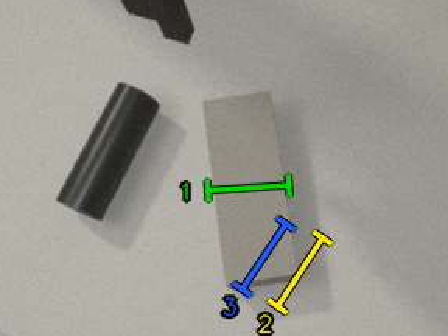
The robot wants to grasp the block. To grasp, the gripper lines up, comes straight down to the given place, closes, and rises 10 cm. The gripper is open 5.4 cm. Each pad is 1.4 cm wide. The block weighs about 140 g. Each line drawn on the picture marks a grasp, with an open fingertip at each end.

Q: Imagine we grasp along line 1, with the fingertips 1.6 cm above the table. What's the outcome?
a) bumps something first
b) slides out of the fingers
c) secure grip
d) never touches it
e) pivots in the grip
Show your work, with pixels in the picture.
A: Open fingertips: (207, 190) and (288, 185)
Way in: clear.
The fingers overlap it by 1.2 cm from their tips.
Width at the pads: 4.6 cm
Once gripped, the pads press on it about 5° from head-on.
Weight: about 140 g
Center of mass: (250, 190), 0.1 cm horizontally from the middle of where it's gripped
The pads can hold that.
Answer: c
